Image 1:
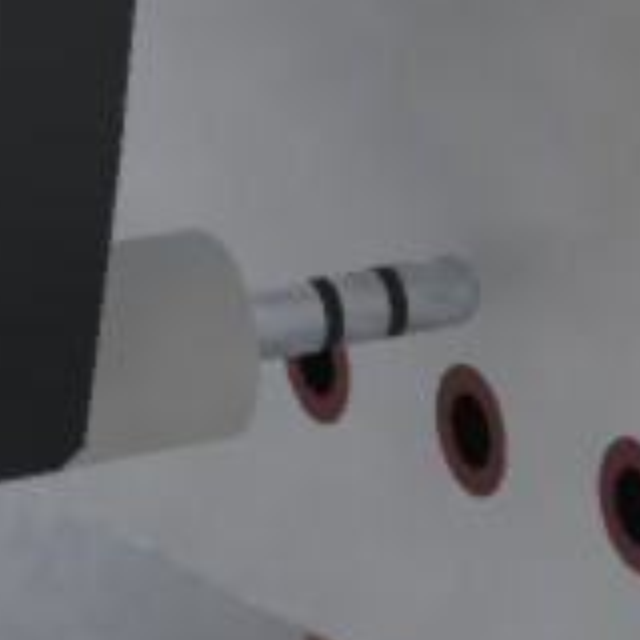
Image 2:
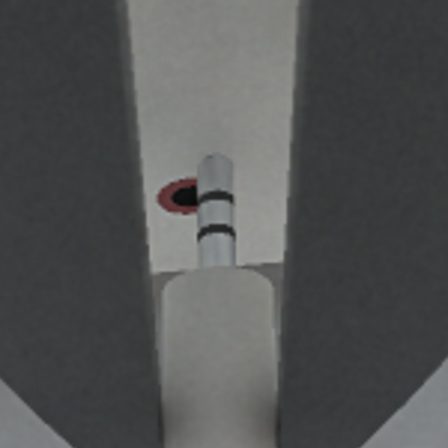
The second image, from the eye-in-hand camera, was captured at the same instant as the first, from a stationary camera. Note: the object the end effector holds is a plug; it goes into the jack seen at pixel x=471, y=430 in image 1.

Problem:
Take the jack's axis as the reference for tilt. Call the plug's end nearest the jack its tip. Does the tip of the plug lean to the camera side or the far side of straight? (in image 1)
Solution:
It leans to the camera side, by 3°.
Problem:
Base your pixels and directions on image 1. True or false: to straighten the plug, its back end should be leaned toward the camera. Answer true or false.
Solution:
true
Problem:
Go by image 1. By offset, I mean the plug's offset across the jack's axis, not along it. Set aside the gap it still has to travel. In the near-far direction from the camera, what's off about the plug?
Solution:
It's too near the camera.
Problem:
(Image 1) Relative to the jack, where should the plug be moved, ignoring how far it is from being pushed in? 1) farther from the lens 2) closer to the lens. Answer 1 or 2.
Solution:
1
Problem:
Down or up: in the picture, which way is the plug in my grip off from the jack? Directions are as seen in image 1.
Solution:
up
